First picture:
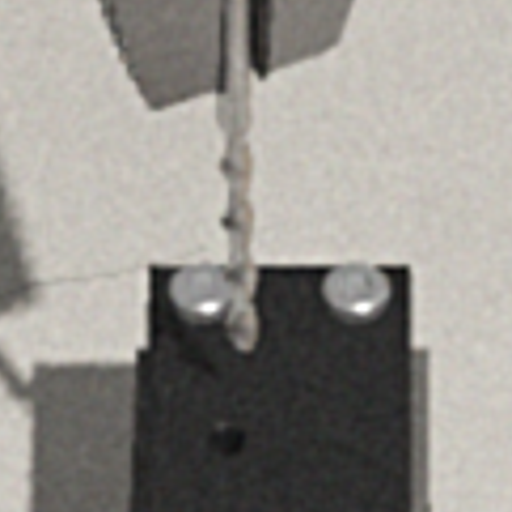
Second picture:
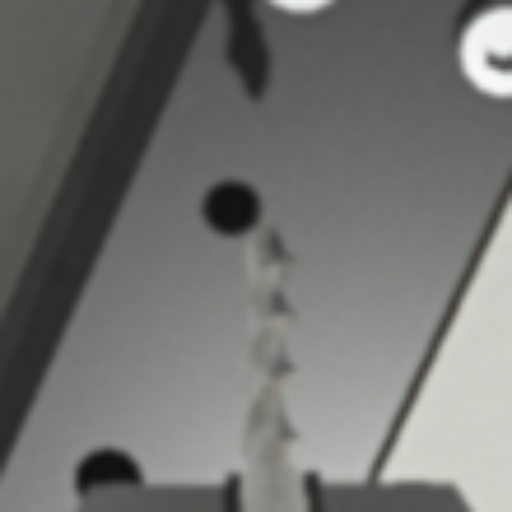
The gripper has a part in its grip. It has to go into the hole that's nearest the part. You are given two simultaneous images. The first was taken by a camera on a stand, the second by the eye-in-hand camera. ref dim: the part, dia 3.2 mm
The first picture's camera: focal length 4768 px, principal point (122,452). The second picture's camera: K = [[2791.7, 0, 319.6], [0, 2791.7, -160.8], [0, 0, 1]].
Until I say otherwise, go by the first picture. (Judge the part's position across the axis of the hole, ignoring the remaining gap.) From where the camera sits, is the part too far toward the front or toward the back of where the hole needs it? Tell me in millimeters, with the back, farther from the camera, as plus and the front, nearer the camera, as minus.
+2.4 mm

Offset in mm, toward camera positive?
-2.4 mm

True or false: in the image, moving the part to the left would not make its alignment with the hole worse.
True

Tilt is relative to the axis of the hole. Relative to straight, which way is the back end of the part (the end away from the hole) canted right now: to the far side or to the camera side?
Camera side

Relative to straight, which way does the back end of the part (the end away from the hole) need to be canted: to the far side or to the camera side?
Far side

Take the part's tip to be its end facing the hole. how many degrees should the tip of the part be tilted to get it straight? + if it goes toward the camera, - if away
+4°
